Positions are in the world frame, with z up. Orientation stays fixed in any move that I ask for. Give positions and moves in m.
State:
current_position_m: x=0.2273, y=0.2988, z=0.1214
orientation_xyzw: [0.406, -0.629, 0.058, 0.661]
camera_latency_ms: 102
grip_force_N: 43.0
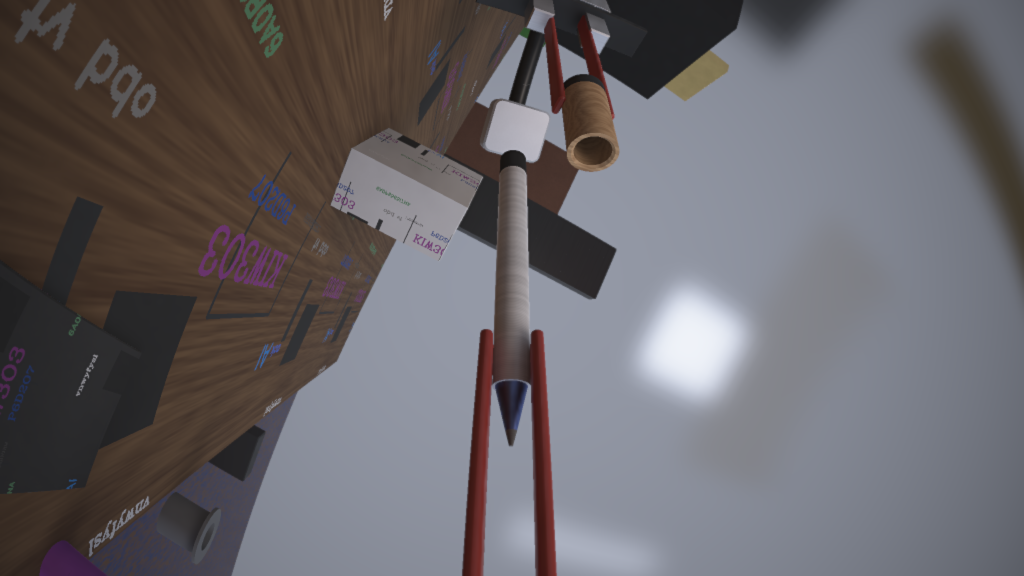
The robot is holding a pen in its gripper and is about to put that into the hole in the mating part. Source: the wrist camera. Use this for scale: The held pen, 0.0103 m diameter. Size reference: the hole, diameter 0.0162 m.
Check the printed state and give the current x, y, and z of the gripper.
x=0.2273, y=0.2988, z=0.1214
